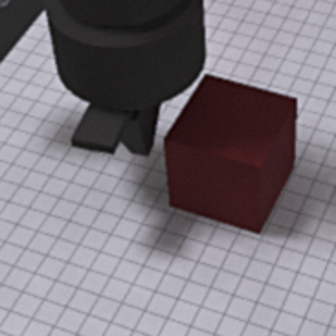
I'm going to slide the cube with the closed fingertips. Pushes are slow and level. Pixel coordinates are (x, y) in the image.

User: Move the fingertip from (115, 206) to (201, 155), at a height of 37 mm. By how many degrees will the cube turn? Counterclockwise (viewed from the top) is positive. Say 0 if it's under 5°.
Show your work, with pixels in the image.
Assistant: In the image, it goes mostly right.
The center of mass is at (232, 153). Projected to the push's height, it's at (231, 135).
The push's line passes through the center of mass.
Pushing right, through the center of mass, slides it with almost no turn.
Answer: 0
